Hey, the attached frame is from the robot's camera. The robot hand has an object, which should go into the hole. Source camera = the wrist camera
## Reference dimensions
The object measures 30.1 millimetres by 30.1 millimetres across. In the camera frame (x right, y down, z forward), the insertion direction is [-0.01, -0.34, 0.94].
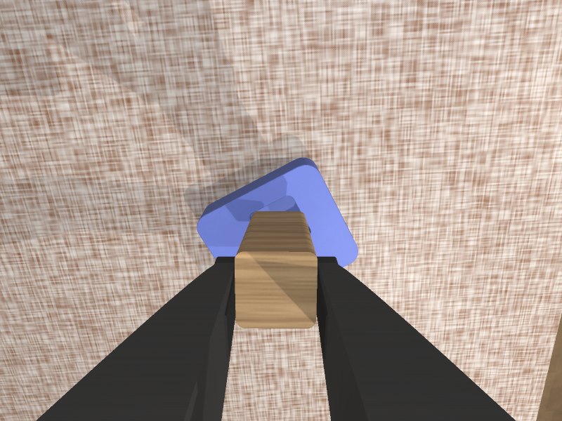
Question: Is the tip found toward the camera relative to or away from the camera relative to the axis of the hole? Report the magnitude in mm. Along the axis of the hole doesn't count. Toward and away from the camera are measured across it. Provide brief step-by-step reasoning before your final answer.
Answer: Tip at (278, 237), hole at (280, 225)
Gap along the axis ≈ 22.8 mm
Pushed straight in, it lands at (278, 222)
Its miss has a component of 3.1 px toward the camera
Scale that way ≈ 1.46 px/mm
Offset = 3.1 / 1.46 = 2.1 mm
Answer: Toward, 2.1 mm
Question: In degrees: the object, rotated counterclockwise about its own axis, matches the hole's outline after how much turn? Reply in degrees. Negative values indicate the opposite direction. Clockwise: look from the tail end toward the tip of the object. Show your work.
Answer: Across its tip, its midline runs from (252, 236) to (304, 237)
Matched to the hole, that would run from (255, 248) to (301, 225)
So it's rolled about 28° clockwise
Answer: 28
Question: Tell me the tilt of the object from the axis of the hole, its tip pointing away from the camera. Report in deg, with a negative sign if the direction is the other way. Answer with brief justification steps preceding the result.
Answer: Tip at (278, 237)
50 mm back along its center line: (277, 267)
If it were straight, that would be at (279, 283)
The difference has a component of 15.6 px toward the camera
At about 2.0 px/mm, that's 15.6 / 2.0 = 7.8 mm
Its tail end leans asin(7.8 / 50) = 9° that way, so its tip points away from the camera
Answer: 9
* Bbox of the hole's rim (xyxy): [247, 194, 312, 254]
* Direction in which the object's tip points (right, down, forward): [0.01, -0.18, 0.98]
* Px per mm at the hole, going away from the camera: 1.5
